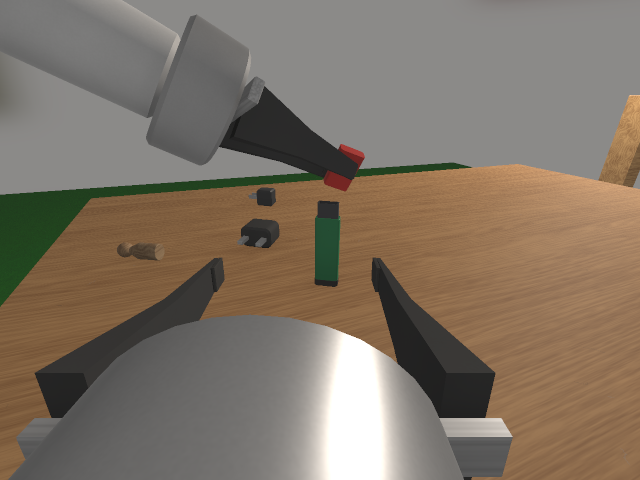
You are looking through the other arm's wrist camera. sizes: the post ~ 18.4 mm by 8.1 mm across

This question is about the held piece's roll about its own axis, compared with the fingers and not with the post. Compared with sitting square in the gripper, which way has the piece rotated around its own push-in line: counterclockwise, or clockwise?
It has rotated clockwise, by 17 degrees.
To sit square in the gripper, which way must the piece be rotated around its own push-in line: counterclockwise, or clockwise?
It must be rotated counterclockwise, by 17 degrees.
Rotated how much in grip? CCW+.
-17°
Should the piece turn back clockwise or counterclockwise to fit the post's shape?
clockwise
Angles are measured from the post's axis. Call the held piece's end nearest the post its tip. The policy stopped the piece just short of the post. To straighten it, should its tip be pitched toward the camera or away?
Its tip should be pitched toward the camera.
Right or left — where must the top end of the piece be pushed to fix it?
It must be pushed to the left.
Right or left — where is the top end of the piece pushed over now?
It is pushed over to the right.
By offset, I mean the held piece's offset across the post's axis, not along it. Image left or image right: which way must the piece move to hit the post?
Image left
